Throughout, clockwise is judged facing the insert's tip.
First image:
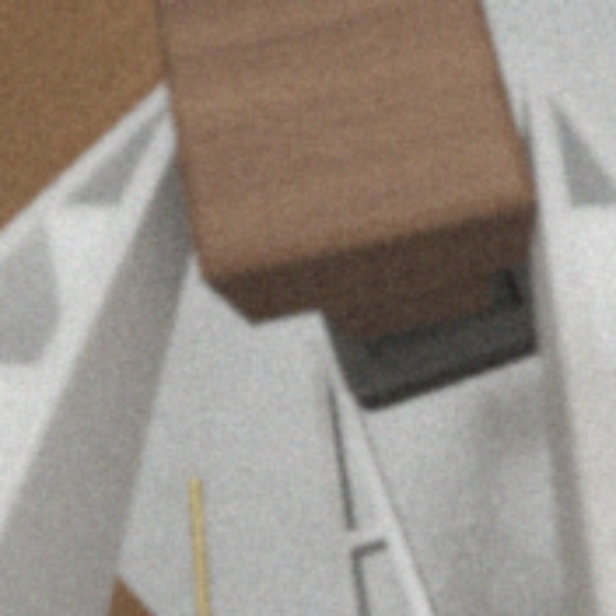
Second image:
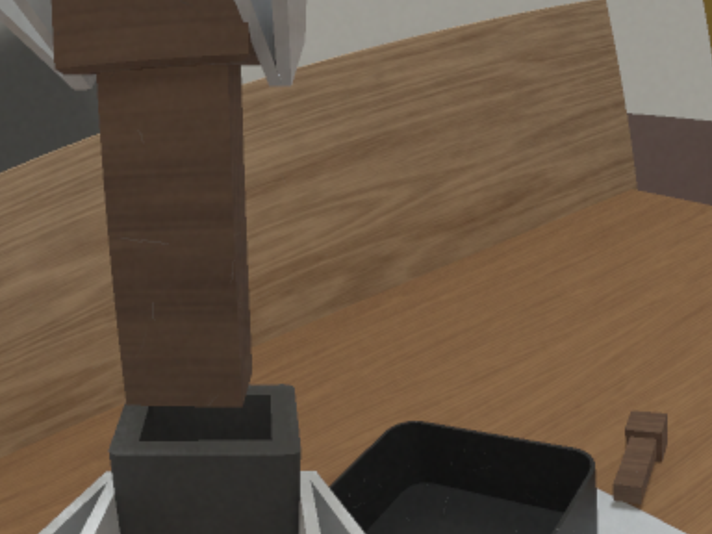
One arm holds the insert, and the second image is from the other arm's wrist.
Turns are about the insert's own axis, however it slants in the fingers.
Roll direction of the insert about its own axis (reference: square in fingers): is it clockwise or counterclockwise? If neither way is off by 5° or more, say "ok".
clockwise
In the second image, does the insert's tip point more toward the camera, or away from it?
away
